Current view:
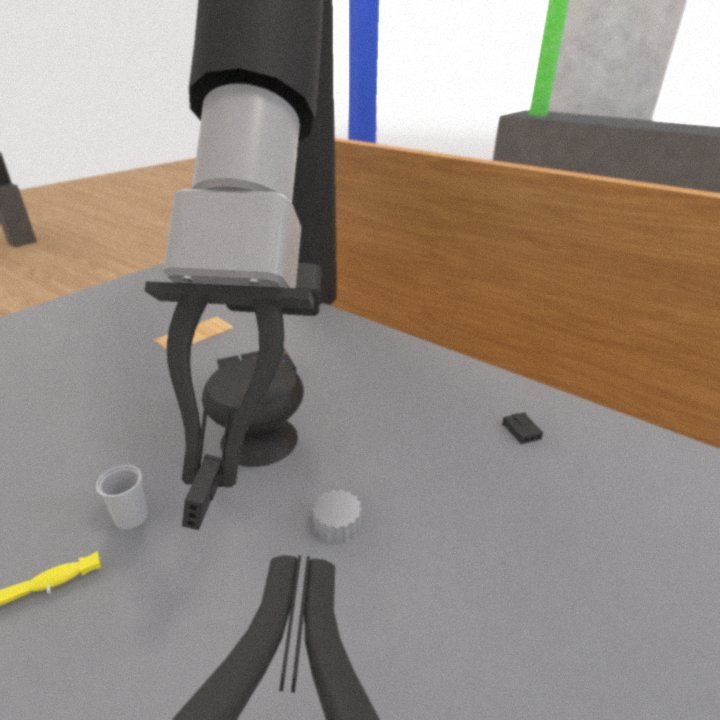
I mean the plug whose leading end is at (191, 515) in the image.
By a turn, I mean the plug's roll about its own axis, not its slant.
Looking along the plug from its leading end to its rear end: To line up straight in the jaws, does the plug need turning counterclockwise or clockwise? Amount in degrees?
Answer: counterclockwise, 15.3°
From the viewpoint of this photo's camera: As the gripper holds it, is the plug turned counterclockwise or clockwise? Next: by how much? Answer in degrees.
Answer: clockwise, 15.3°
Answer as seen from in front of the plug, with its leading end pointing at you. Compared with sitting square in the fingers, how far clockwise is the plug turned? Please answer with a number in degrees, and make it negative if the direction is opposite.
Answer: 15.3
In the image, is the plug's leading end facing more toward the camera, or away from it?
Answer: toward
